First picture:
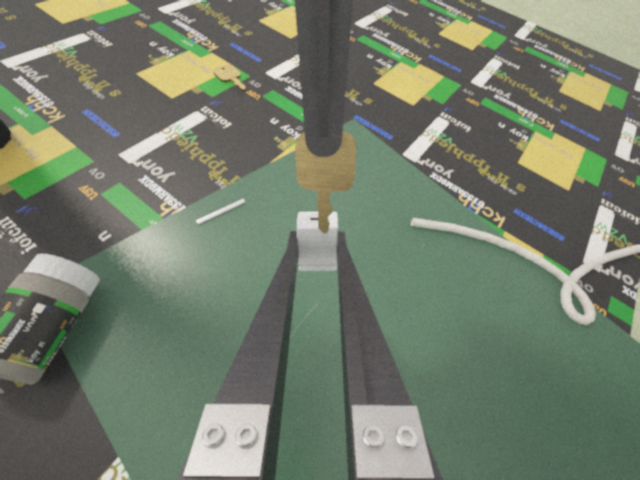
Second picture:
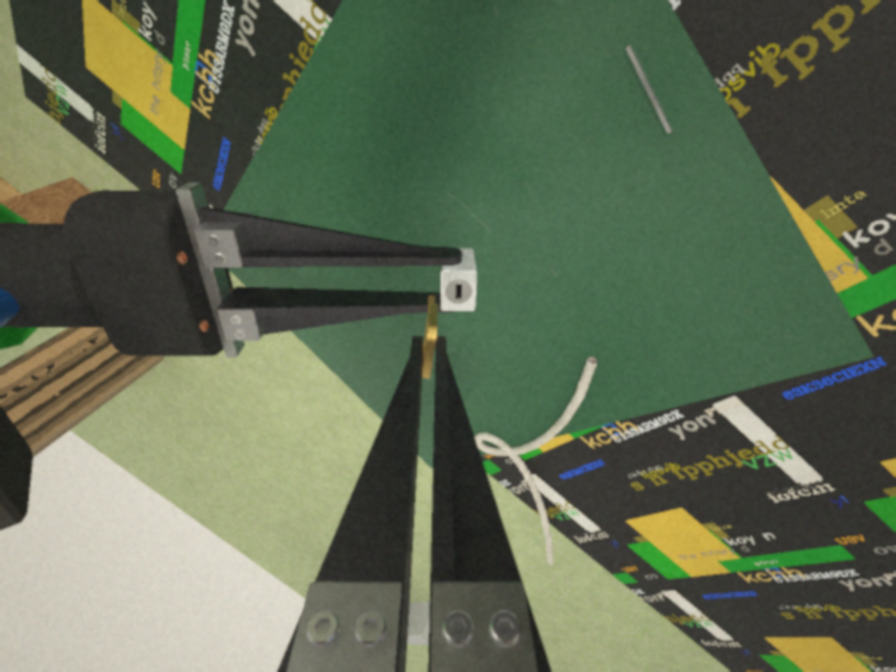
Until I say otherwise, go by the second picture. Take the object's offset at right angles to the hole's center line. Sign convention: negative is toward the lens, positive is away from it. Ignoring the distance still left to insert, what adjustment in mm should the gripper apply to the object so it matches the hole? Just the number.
-4
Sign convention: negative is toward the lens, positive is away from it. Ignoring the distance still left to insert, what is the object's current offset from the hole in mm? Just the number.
4
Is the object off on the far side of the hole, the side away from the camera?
Yes
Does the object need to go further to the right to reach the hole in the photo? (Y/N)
Y
